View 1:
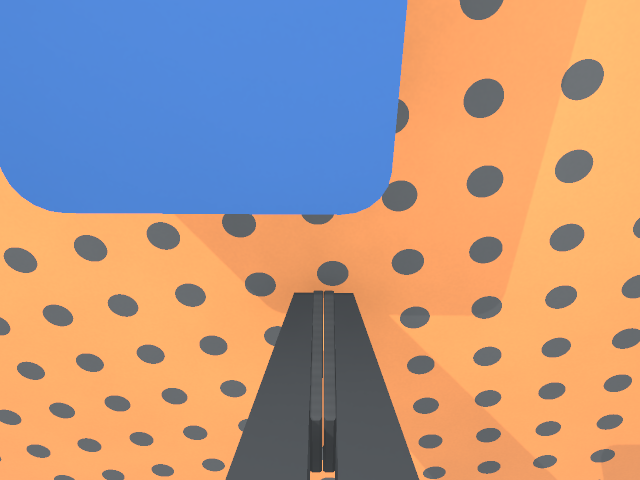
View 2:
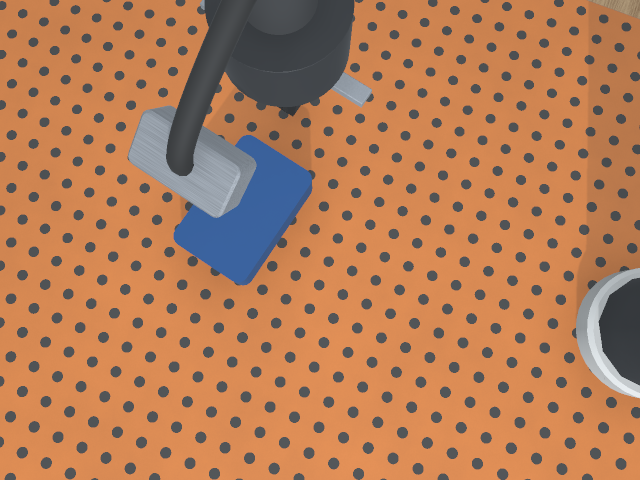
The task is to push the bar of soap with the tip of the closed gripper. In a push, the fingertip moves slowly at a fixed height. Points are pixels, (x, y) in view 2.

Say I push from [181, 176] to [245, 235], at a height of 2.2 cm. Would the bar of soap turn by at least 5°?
Yes
